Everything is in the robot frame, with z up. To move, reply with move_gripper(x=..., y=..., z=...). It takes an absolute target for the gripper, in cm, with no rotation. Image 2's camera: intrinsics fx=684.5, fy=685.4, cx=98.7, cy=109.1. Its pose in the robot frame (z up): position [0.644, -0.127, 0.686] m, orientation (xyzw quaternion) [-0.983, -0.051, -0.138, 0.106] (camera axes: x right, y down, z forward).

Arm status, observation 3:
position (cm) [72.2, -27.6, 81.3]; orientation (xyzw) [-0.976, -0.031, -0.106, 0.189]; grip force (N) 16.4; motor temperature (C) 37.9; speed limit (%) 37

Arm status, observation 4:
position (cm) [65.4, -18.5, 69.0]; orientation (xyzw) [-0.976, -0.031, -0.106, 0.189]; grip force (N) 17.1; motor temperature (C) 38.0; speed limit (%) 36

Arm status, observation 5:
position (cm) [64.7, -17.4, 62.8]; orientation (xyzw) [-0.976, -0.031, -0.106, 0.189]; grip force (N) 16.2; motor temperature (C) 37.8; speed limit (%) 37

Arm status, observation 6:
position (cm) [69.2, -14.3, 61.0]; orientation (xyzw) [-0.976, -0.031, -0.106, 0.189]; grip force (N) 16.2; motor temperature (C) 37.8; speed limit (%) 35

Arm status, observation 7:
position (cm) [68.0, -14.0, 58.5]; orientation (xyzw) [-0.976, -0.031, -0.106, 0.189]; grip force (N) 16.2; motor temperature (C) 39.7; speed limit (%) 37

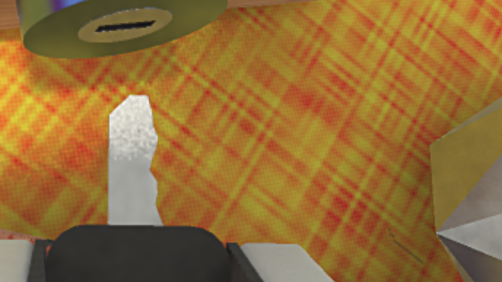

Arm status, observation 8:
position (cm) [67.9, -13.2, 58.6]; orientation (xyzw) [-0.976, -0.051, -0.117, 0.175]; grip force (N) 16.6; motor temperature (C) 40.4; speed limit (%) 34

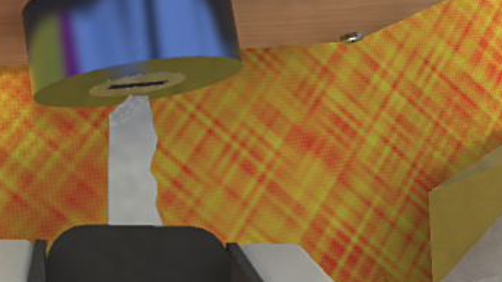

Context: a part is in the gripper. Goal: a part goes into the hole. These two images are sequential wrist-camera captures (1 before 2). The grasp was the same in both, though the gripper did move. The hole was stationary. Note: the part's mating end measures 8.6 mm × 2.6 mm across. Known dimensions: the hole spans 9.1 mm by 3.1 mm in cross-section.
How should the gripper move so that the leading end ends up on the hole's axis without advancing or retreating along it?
move_gripper(x=67.9, y=-13.2, z=58.7)

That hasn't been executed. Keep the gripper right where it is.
move_gripper(x=67.9, y=-13.2, z=58.6)

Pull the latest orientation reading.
[-0.976, -0.051, -0.117, 0.175]
